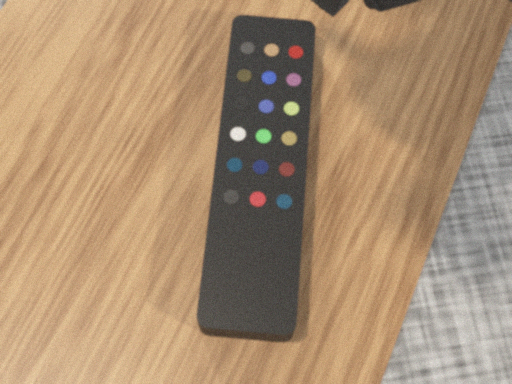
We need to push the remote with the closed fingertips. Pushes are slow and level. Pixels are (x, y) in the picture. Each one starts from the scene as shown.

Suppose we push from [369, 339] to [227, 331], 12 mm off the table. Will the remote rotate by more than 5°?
Yes

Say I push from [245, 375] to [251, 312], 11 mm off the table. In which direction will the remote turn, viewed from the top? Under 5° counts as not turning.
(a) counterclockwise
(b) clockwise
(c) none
c

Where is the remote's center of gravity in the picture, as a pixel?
[260, 167]
